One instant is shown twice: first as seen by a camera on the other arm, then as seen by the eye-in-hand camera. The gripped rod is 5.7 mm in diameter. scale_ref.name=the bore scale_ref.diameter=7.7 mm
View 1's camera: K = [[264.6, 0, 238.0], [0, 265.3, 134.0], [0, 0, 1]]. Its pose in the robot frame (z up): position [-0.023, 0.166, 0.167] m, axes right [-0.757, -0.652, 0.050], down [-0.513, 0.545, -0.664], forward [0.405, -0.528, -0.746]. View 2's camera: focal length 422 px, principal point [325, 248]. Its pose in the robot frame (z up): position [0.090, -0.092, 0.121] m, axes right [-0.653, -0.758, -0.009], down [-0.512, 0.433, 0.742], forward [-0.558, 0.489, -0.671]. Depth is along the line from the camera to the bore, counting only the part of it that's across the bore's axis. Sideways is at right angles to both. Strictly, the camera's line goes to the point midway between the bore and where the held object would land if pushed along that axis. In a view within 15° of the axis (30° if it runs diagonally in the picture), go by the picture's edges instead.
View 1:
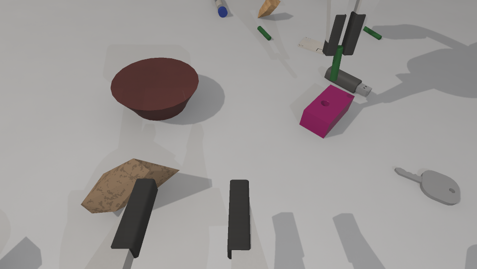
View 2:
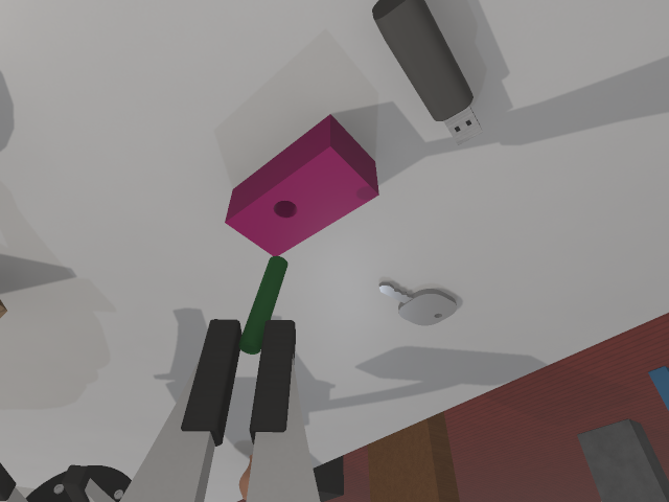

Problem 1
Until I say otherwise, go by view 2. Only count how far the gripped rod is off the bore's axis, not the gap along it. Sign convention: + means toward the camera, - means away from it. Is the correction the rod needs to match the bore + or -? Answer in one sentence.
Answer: The correction is -.
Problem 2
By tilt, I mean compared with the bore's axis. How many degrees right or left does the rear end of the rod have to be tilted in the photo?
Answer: 10° right.
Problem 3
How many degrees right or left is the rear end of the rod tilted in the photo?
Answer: 10° left.
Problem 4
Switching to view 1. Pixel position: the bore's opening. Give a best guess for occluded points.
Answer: [325, 103]
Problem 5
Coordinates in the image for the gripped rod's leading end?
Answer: [333, 79]
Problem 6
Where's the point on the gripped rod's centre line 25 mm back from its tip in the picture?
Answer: [338, 51]
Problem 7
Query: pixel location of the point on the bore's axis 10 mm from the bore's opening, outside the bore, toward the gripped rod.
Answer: [328, 94]
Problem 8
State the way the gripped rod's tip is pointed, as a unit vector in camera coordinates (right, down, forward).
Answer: [0.12, 0.64, 0.76]
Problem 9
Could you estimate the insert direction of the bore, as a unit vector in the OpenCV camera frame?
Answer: [-0.05, 0.66, 0.75]
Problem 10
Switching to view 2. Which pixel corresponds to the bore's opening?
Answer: [285, 209]
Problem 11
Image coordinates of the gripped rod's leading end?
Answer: [279, 261]
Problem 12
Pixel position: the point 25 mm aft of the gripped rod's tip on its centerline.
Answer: [253, 335]
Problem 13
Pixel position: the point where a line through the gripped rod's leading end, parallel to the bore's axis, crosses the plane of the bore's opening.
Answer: [285, 205]
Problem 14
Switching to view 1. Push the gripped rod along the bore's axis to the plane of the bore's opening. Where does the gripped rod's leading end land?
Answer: [324, 101]
